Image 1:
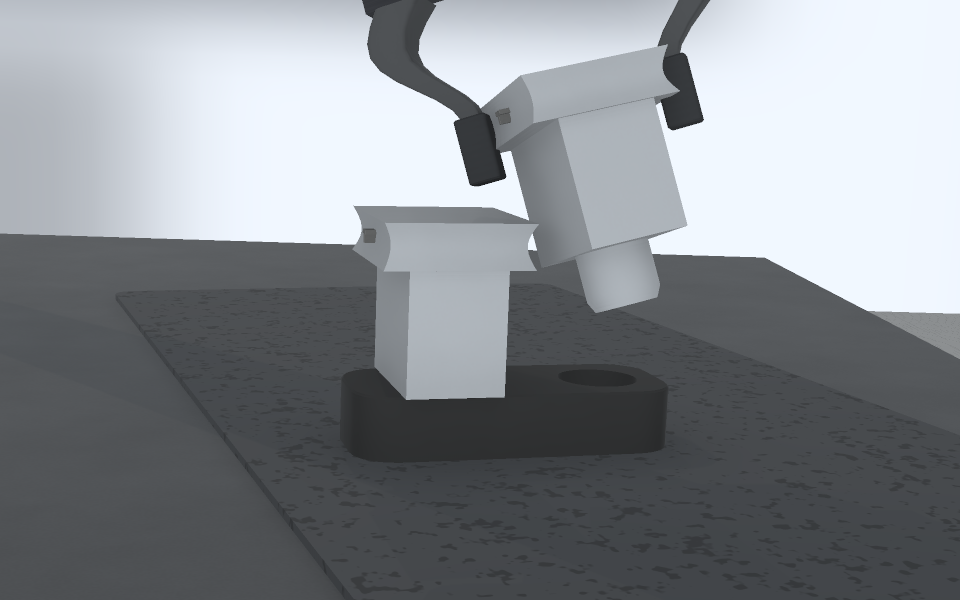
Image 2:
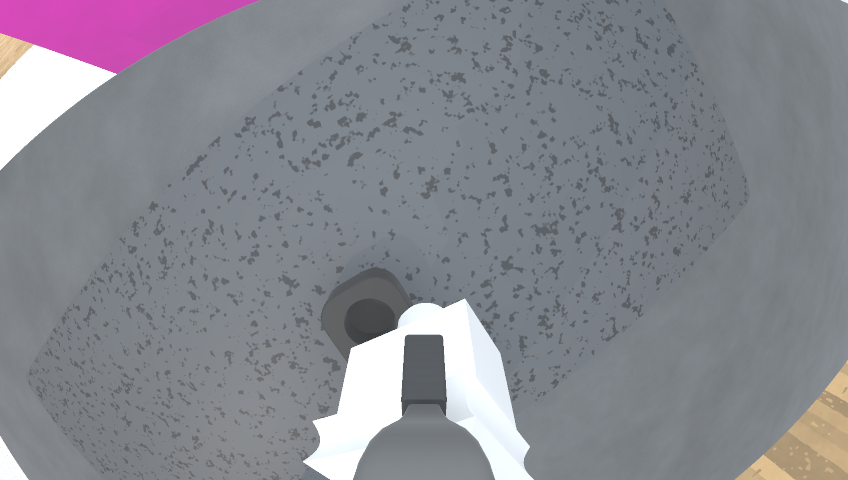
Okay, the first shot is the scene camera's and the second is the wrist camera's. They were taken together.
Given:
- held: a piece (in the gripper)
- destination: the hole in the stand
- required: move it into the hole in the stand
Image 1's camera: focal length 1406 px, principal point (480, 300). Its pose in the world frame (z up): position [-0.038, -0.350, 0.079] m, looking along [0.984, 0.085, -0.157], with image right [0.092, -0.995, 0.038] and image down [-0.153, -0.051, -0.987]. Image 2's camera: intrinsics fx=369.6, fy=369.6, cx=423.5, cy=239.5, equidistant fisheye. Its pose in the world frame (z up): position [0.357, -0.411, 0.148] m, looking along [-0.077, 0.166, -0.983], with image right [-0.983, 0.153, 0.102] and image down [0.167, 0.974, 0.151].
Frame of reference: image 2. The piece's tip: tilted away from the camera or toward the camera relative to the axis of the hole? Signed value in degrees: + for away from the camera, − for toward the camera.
-18.6

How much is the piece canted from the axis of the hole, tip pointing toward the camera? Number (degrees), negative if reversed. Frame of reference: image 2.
18.6

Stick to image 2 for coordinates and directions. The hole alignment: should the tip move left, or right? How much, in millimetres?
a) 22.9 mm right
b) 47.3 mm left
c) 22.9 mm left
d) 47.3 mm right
c

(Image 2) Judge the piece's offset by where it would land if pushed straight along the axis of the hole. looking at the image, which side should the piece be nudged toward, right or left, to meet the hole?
left

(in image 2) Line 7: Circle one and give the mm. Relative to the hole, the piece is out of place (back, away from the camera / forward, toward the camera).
Forward, toward the camera, 9.5 mm

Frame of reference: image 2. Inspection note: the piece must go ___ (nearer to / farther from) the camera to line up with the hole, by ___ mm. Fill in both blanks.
Farther from, 9.5 mm

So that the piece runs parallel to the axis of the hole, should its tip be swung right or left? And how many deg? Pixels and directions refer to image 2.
left, 6.5 degrees

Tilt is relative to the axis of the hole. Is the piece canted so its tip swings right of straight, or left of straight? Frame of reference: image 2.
Right
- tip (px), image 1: (626, 305)
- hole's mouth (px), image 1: (597, 377)
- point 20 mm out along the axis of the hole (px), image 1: (600, 311)
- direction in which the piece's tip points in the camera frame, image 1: [0.25, 0.97, -0.02]
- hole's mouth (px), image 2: (370, 323)
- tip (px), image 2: (425, 321)
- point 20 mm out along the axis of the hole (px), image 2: (368, 341)
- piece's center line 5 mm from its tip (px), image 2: (425, 330)
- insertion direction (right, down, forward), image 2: [-0.10, -0.15, 0.98]
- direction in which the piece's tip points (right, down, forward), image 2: [0.00, -0.46, 0.89]
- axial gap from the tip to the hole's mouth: 26.2 mm
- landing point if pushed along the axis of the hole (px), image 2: (419, 300)
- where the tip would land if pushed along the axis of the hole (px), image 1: (621, 396)
